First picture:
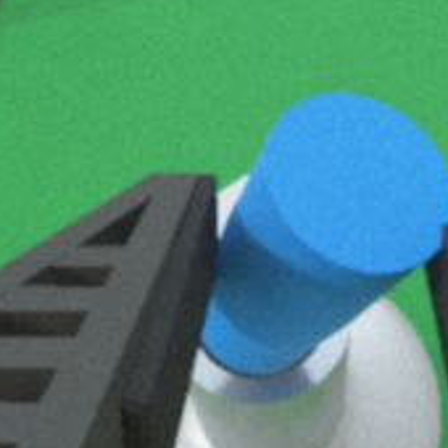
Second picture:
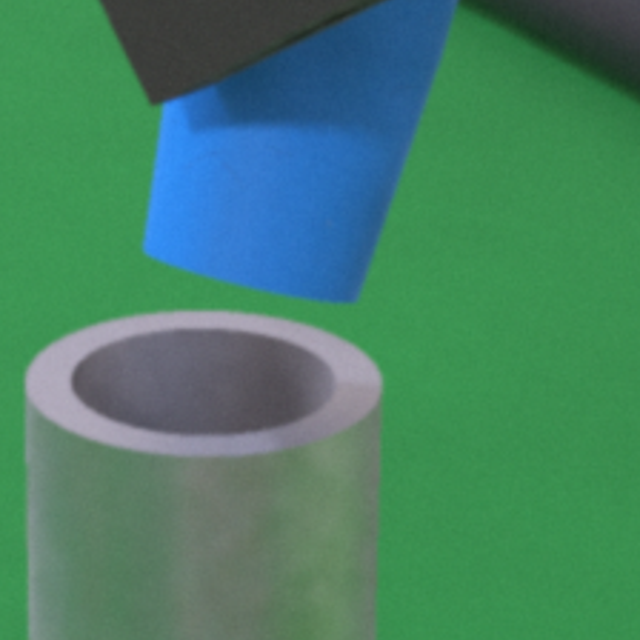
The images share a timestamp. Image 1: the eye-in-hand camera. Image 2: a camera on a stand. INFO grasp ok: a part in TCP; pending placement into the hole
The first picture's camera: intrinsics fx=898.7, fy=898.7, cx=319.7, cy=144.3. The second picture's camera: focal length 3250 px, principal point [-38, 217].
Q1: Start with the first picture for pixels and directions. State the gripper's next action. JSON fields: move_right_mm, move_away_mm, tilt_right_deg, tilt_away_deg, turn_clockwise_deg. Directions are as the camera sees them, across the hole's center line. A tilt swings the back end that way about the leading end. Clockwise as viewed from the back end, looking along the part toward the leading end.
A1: {"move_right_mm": 0.8, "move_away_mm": 3.9, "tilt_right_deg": -20, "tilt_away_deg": 4, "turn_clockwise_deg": 0}
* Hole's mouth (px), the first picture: [260, 312]
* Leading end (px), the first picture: [253, 315]
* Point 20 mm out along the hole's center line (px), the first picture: [250, 238]
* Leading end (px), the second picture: [250, 274]
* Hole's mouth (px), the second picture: [203, 380]
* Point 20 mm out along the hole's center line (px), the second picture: [204, 91]
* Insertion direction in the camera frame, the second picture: [0.02, 0.93, 0.36]
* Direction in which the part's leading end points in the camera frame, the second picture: [-0.22, 0.97, 0.11]
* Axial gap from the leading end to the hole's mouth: 8.6 mm
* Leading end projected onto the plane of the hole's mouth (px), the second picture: [249, 397]
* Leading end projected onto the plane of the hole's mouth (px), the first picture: [257, 342]
